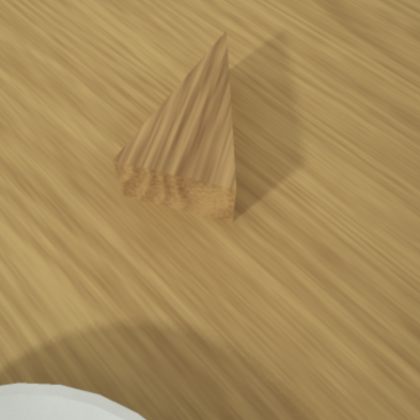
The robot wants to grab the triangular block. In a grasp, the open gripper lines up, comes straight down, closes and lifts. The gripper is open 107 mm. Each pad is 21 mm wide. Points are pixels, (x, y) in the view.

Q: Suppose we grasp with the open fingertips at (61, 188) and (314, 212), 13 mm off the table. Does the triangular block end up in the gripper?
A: Yes.
